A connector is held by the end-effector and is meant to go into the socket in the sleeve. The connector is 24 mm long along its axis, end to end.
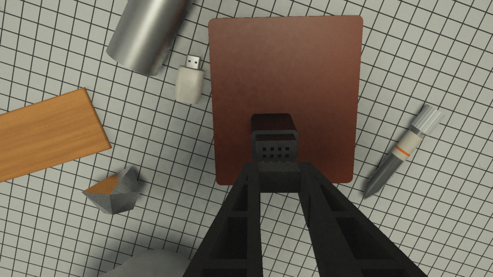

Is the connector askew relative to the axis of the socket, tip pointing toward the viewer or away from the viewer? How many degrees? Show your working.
If it were straight, the connector would be seen about 22° from end-on
It's seen about 14° from end-on
Its rear end leans 22 - 14 = 8° toward the viewer, so its tip points away from the viewer
Answer: 8° away
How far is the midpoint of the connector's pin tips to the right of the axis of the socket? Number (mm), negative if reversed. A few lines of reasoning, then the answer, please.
Tip at (275, 166), socket at (276, 152)
Gap along the axis ≈ 15.2 mm
Pushed straight in, it lands at (273, 154)
Its miss has a component of 3.2 px to the left
Scale that way ≈ 2.17 px/mm
Offset = 3.2 / 2.17 = 1.5 mm
Answer: -1.5
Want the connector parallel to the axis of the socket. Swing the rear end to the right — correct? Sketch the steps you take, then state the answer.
Tip at (275, 166)
20 mm back along its center line: (278, 179)
If it were straight, that would be at (278, 186)
The difference has a component of 1.6 px to the right
At about 2.68 px/mm, that's 1.6 / 2.68 = 0.6 mm
Its rear end leans asin(0.6 / 20) = 2° that way, so its tip points to the left
Answer: No
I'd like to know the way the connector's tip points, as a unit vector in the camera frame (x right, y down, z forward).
[0.00, -0.16, 0.99]
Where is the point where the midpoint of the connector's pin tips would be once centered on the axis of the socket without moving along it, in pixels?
(278, 164)
